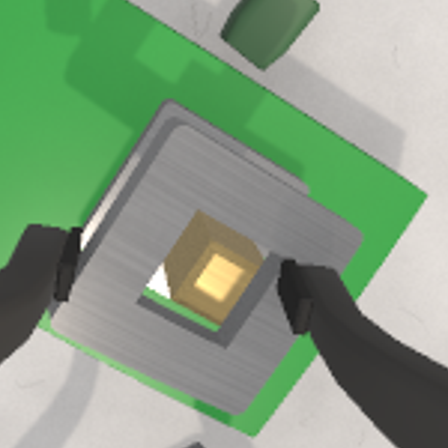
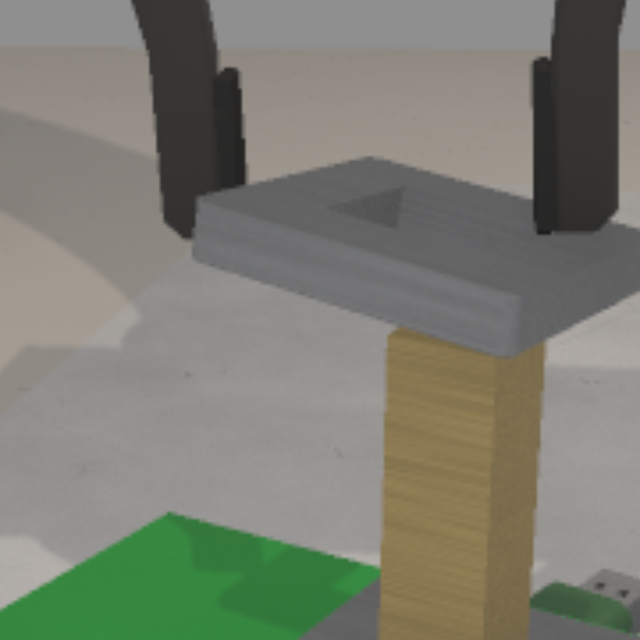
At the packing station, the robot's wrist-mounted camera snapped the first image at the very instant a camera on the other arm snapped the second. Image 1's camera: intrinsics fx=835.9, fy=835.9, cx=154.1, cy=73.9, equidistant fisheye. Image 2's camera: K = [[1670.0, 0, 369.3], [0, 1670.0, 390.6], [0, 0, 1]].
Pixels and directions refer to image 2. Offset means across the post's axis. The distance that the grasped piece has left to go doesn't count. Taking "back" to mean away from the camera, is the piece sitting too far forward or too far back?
too far back
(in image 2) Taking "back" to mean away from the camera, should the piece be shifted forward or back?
forward
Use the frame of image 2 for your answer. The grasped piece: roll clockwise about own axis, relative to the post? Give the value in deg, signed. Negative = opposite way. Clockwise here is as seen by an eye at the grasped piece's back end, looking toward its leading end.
0
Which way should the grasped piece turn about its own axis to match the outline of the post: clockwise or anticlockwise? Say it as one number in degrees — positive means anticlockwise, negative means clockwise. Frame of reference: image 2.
0
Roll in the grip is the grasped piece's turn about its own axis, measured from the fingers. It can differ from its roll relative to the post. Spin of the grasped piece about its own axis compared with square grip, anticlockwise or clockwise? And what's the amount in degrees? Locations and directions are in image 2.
24 deg clockwise
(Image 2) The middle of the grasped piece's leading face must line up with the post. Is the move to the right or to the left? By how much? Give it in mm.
4 mm right
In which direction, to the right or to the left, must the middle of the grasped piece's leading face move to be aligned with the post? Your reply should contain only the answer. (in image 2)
Right
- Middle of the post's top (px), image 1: (223, 290)
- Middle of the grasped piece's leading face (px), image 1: (202, 266)
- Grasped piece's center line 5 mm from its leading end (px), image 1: (211, 279)
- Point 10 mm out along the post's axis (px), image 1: (233, 317)
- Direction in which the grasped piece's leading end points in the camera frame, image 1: [-0.19, -0.15, 0.97]
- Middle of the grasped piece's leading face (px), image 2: (426, 274)
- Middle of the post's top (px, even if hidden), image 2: (468, 318)
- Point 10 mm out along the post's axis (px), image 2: (473, 215)
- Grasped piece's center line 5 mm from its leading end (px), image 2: (434, 225)
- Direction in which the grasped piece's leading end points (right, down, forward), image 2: [-0.15, 0.93, 0.34]
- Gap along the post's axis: 3 mm
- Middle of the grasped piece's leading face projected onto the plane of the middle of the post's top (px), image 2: (425, 302)
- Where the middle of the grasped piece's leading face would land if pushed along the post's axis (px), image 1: (200, 260)
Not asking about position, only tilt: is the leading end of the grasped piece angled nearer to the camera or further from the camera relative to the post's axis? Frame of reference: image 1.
Nearer
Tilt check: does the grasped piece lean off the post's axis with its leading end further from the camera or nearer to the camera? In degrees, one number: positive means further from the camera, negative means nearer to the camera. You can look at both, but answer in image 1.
-4
